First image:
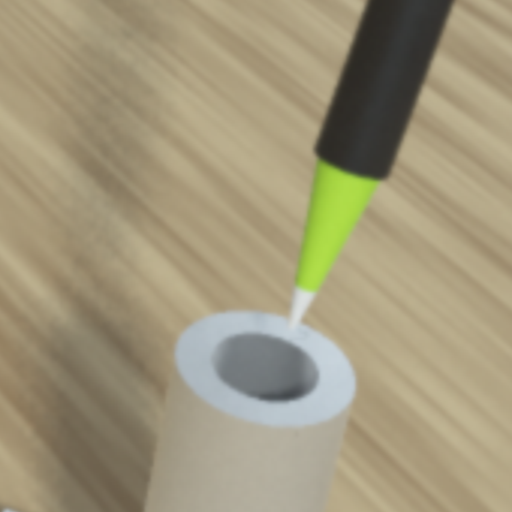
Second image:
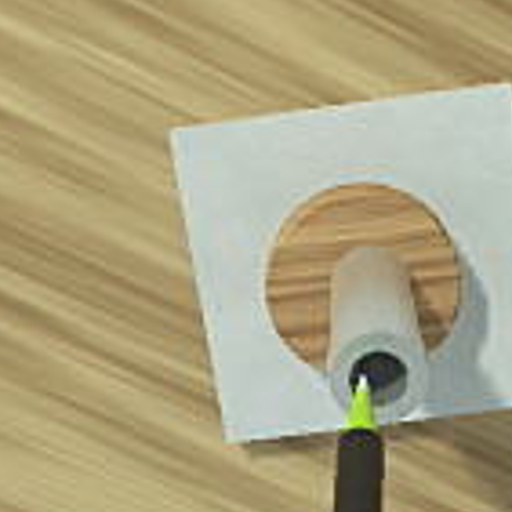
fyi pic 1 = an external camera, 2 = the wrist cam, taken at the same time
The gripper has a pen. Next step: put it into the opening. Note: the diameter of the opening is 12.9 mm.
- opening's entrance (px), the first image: (265, 366)
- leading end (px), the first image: (290, 327)
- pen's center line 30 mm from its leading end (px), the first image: (378, 88)
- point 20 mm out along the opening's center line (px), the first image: (295, 227)
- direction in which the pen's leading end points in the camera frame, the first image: [-0.28, 0.92, 0.28]
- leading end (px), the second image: (363, 377)
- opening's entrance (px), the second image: (378, 379)
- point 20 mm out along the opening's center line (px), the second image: (382, 418)
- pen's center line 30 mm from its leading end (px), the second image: (359, 478)
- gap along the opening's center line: 1.04 cm
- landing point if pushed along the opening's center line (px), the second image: (362, 358)
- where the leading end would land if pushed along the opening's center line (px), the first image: (274, 399)
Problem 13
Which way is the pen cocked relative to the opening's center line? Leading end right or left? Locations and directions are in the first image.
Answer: left
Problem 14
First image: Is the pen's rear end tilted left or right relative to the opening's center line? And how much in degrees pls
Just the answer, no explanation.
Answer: right, 7°
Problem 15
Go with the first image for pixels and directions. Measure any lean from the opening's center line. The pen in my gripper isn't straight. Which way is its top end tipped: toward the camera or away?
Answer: Away from the camera.
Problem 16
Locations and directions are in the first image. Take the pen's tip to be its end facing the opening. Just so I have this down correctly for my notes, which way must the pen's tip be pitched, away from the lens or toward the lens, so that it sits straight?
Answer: Away
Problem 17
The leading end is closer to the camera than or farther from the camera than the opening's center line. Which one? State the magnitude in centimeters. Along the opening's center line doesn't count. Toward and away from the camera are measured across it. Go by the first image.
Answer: closer, 0.56 cm
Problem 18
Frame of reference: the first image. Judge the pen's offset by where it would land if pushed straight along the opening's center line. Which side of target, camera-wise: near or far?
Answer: Near.
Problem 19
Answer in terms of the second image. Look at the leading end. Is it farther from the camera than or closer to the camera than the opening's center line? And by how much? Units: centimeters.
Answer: closer, 0.50 cm
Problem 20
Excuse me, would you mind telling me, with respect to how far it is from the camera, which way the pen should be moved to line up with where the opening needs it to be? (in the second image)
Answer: Farther from the camera
